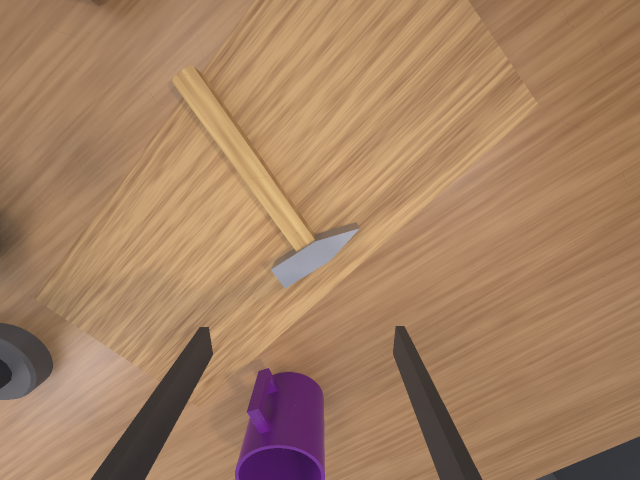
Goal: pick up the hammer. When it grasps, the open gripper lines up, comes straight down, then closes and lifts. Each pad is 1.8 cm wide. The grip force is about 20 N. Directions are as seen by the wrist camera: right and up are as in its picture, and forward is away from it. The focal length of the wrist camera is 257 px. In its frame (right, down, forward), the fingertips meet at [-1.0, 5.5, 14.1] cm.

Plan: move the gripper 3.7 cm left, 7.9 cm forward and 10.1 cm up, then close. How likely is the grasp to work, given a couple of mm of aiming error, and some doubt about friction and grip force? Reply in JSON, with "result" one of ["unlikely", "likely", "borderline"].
{"result": "unlikely"}

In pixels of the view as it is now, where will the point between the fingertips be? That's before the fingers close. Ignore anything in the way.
[265, 185]

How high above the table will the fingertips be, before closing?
2.0 cm

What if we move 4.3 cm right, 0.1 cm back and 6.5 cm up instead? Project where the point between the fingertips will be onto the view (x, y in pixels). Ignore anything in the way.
[380, 220]

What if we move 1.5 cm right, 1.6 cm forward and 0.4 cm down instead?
[328, 336]

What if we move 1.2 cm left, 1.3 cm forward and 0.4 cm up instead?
[283, 324]

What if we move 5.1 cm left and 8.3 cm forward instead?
[251, 303]

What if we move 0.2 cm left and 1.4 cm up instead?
[299, 314]

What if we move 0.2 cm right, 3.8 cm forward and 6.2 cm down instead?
[309, 407]

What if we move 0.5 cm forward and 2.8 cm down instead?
[303, 385]
